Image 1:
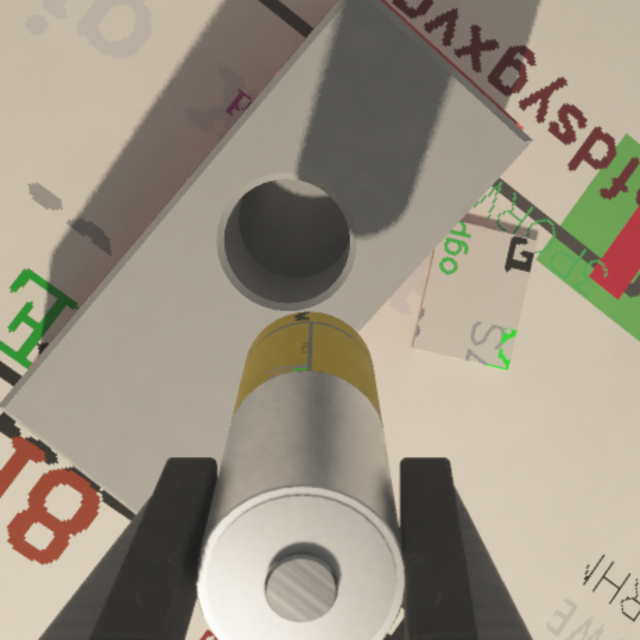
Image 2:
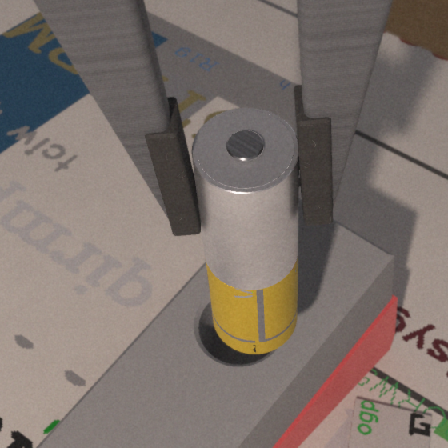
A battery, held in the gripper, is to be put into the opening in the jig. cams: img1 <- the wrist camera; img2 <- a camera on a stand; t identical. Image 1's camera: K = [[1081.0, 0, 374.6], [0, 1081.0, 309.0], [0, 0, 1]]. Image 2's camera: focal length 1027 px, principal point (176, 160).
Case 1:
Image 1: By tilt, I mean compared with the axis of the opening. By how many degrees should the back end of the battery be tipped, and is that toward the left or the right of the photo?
2.8°, toward the left.
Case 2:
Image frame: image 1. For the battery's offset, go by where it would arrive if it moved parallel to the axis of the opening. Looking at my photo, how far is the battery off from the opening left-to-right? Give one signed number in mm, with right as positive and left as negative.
+6.0 mm
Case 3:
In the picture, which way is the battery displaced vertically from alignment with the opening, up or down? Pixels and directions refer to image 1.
Down
